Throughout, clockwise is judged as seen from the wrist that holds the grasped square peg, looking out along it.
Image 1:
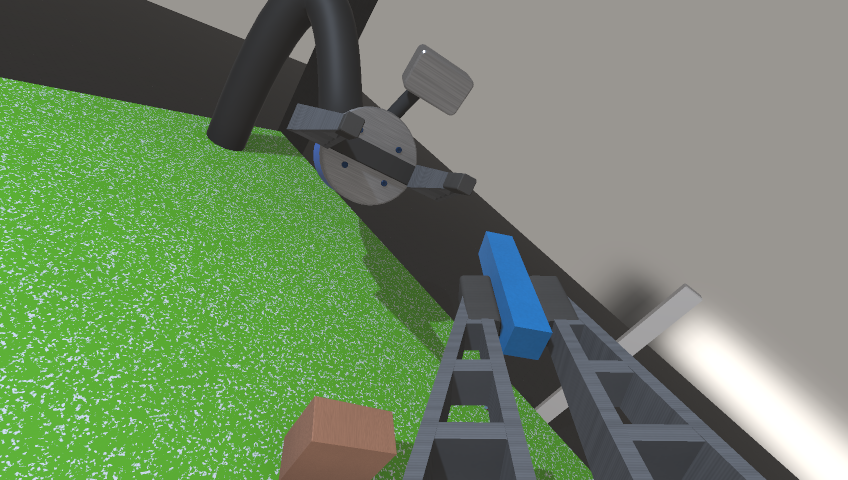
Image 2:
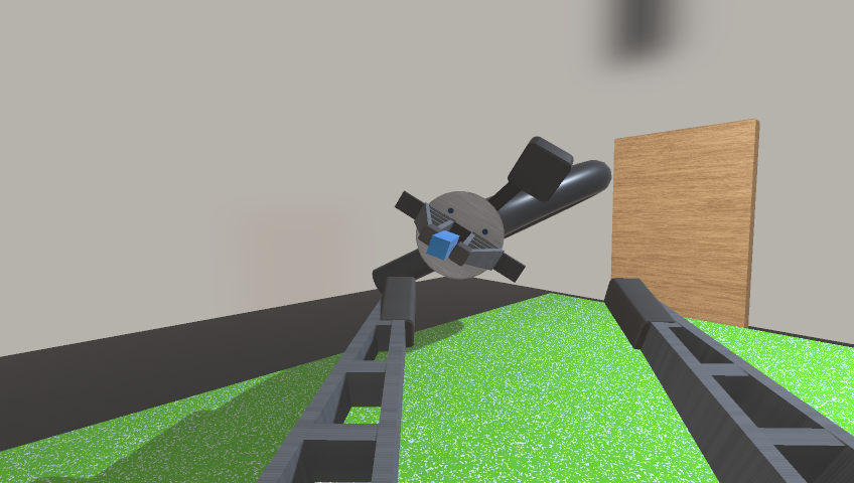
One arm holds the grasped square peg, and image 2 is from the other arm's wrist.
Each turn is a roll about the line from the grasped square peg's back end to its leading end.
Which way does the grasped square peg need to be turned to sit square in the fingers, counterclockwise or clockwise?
counterclockwise
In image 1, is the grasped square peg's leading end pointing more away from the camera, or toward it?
away
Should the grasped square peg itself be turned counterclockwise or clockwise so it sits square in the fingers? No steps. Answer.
counterclockwise
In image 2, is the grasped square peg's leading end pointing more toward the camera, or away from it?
toward
